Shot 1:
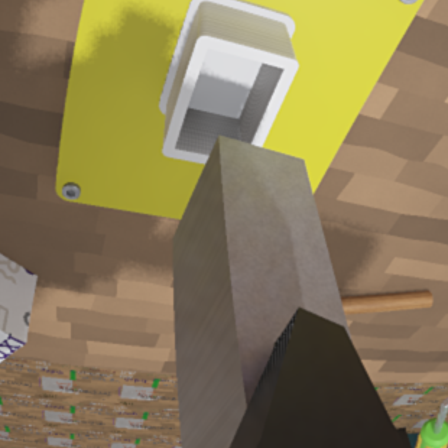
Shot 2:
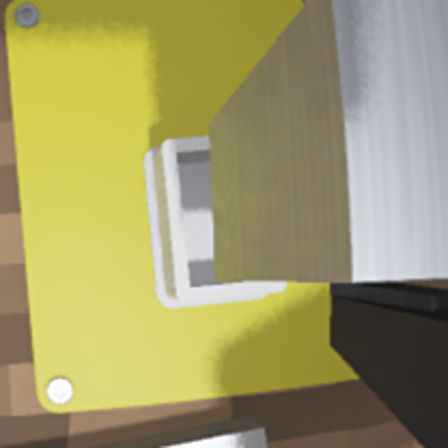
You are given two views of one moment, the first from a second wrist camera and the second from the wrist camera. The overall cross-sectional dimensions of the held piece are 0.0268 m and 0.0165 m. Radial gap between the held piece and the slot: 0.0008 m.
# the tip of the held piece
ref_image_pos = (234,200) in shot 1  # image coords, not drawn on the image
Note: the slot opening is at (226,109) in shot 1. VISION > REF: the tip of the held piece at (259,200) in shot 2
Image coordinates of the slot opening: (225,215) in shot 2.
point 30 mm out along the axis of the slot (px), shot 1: (233,197)
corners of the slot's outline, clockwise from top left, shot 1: (207,48), (284,68), (243,162), (174,148)
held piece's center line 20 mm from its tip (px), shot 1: (243,284)
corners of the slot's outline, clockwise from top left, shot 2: (175,152), (259,145), (273,279), (189,287)
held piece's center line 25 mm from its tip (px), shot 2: (299,182)
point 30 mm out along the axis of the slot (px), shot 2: (258,201)
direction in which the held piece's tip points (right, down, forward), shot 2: [0.06, 0.09, 0.99]
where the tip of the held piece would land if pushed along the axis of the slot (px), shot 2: (225,215)
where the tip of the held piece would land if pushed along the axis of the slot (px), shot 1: (226,110)

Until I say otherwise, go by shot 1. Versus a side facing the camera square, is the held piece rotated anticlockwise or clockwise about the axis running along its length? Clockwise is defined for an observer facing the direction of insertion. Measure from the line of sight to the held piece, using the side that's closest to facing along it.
clockwise

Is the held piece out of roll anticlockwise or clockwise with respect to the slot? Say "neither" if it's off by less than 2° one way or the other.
clockwise

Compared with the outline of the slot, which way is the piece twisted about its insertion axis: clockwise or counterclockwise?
It's twisted clockwise.

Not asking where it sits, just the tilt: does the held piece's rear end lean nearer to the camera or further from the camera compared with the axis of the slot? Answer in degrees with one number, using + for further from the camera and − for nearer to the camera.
0

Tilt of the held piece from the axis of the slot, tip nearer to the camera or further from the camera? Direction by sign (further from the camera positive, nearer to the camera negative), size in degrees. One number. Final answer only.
0
